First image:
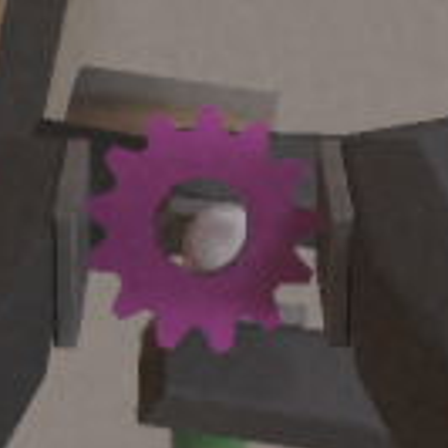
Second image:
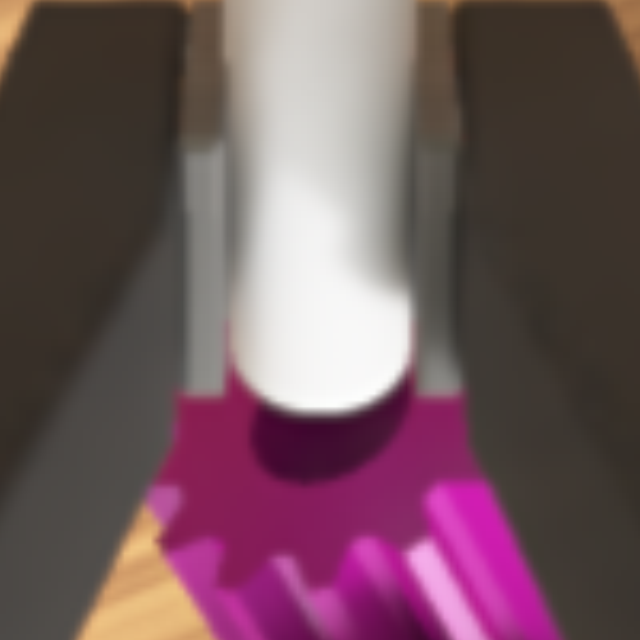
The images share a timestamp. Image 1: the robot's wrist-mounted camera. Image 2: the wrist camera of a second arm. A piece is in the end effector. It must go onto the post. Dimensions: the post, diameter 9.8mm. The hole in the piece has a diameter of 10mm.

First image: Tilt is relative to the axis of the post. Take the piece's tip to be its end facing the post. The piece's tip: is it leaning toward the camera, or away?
away
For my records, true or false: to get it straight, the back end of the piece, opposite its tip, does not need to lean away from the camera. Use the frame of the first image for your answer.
False
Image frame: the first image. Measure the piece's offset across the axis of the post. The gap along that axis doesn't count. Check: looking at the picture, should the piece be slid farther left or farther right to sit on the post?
Farther right
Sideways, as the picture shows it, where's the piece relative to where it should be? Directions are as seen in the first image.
Too far left
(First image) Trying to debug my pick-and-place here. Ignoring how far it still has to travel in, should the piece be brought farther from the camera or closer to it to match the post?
Farther
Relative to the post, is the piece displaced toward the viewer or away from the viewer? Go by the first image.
Toward the viewer
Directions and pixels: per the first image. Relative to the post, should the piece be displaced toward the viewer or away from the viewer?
Away from the viewer
